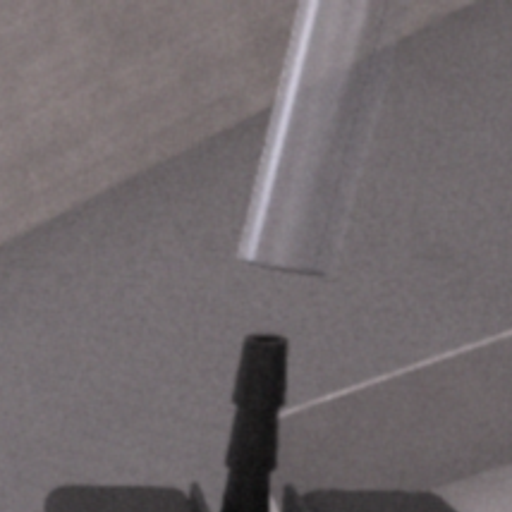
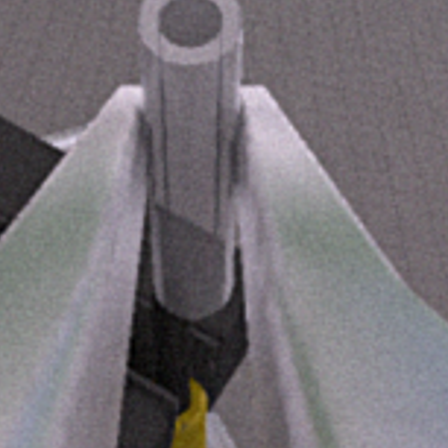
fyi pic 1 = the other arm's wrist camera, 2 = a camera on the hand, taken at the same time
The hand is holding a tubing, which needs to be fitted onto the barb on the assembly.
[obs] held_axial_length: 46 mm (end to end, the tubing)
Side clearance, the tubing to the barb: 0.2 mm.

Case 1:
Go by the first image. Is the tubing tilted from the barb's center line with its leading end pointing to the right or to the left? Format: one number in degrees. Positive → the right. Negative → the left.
-8
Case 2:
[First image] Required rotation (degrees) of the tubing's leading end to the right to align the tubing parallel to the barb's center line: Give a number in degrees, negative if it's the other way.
8
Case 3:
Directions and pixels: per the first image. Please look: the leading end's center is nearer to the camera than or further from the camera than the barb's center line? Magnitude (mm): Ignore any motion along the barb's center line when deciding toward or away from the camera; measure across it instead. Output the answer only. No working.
4.1 mm further
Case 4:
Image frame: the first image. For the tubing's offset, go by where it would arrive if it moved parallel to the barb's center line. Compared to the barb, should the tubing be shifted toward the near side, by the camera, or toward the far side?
Toward the near side, 4.1 mm.
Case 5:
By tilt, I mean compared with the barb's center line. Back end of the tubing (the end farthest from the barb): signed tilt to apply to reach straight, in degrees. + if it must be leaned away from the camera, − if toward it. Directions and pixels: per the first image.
-7°
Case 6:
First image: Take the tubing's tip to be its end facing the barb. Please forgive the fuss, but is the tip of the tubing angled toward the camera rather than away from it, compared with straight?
Yes
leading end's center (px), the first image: [284, 267]
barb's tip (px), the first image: [266, 338]
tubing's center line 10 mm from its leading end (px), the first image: [316, 143]
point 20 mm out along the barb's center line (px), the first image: [297, 81]
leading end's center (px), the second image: [193, 283]
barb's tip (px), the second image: [169, 286]
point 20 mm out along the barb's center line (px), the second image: [166, 166]
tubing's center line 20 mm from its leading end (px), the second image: [192, 188]
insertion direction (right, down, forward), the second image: [0.00, 0.75, 0.67]
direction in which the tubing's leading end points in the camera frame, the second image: [0.00, 0.62, 0.79]
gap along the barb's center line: 5.2 mm
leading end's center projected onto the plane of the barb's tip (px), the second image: [193, 311]
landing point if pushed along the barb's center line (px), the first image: [276, 327]
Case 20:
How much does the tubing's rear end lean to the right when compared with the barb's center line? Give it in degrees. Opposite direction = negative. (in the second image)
0
